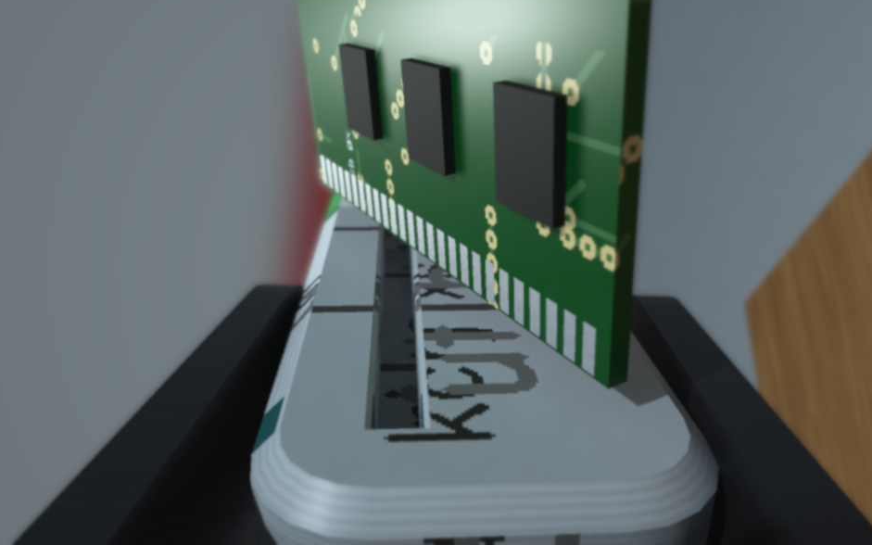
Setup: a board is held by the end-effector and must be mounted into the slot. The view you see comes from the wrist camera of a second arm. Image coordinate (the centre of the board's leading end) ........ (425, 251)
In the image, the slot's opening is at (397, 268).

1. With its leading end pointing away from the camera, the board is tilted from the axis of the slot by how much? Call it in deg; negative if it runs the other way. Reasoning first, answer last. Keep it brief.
Leading end at (425, 251)
20 mm back along its center line: (409, 33)
If it were straight, that would be at (426, 32)
The difference has a component of 0.8 px toward the camera
At about 0.65 px/mm, that's 0.8 / 0.65 = 1.2 mm
Its rear end leans asin(1.2 / 20) = 3° that way, so its leading end points away from the camera
So: 3
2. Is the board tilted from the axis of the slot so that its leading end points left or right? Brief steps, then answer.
Leading end at (425, 251)
20 mm back along its center line: (409, 33)
If it were straight, that would be at (426, 32)
The difference has a component of 16.7 px left
At about 11.81 px/mm, that's 16.7 / 11.81 = 1.4 mm
Its rear end leans asin(1.4 / 20) = 4° that way, so its leading end points right
So: Right
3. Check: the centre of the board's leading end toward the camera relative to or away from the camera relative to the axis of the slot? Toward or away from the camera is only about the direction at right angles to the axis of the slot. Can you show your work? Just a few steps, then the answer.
Leading end at (425, 251), slot at (397, 268)
Gap along the axis ≈ 3.0 mm
Pushed straight in, it lands at (425, 280)
Its miss has a component of 12.4 px toward the camera
Scale that way ≈ 3.75 px/mm
Offset = 12.4 / 3.75 = 3.3 mm
So: Toward
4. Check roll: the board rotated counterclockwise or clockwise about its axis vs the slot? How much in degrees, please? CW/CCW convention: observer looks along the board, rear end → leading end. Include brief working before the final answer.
Across its leading end, its midline runs from (418, 253) to (432, 249)
Matched to the slot, that would run from (417, 252) to (433, 251)
So it's rolled about 25° counterclockwise
So: Counterclockwise, 25°
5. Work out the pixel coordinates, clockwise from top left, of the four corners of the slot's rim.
(384, 195), (408, 195), (423, 424), (372, 425)
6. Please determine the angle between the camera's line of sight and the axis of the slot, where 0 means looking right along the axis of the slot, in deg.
69°
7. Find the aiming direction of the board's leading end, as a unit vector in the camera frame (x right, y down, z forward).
[0.06, 0.90, 0.42]
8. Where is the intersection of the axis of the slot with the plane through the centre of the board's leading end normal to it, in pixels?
(396, 240)
